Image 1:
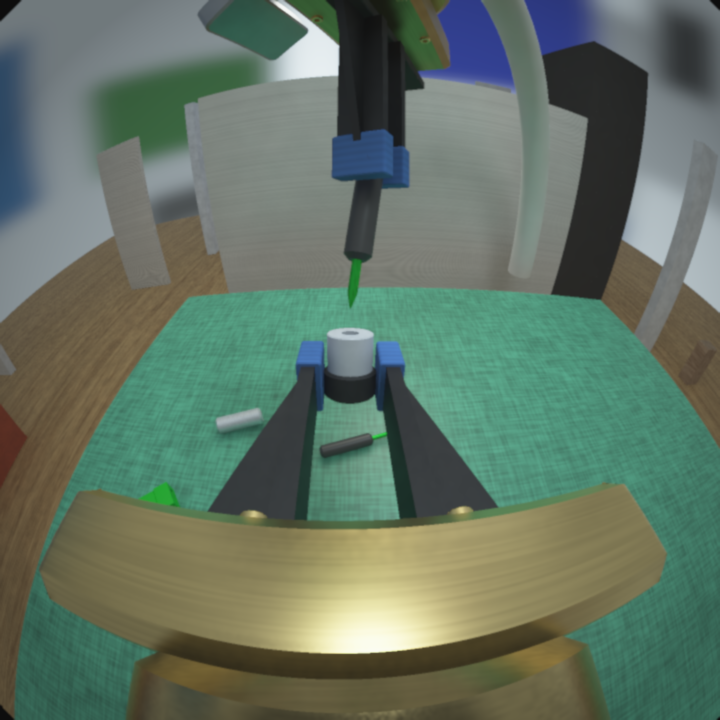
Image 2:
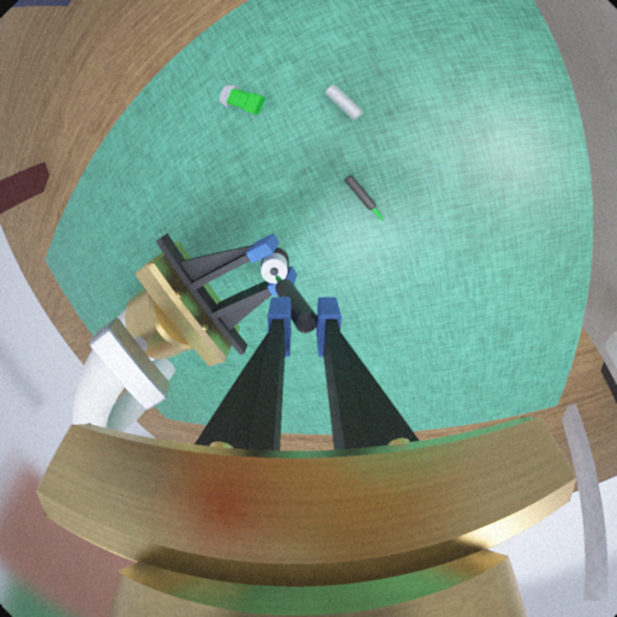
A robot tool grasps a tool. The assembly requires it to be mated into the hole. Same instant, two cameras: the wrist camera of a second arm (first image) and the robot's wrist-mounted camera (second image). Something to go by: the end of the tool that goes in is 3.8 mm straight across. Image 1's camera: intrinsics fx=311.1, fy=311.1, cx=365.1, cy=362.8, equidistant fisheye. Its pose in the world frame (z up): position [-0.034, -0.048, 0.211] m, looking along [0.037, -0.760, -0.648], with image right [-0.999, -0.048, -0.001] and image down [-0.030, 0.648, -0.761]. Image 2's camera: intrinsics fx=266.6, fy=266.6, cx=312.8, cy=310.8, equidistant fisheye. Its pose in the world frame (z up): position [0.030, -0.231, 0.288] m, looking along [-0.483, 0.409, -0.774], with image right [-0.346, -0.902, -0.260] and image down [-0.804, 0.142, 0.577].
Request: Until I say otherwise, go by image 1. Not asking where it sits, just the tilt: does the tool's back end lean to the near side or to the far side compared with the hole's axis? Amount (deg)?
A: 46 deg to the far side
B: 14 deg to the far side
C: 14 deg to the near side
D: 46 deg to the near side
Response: B

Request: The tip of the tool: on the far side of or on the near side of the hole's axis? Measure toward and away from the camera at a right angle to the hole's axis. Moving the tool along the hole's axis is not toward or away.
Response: far side

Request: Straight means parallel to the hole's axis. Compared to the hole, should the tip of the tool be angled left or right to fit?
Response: Right.

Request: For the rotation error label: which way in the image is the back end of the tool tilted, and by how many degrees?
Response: Right, 7°
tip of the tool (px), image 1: [350, 308]
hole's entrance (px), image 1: [350, 333]
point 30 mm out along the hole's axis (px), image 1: [351, 249]
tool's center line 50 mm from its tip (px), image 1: [368, 185]
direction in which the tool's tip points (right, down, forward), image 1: [-0.13, 0.99, 0.08]
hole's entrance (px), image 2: [274, 271]
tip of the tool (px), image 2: [275, 275]
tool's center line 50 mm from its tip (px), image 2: [300, 312]
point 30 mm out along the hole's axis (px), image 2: [271, 290]
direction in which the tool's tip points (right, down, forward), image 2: [-0.35, -0.47, 0.81]
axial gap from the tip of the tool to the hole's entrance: 9 mm
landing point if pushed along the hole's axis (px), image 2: [276, 270]
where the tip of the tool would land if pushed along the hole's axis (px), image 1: [349, 331]

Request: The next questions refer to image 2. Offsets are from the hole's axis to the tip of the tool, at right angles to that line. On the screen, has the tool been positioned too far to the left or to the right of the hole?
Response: It has been positioned too far to the right.

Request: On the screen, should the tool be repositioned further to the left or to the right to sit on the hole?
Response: It should be repositioned further to the left.
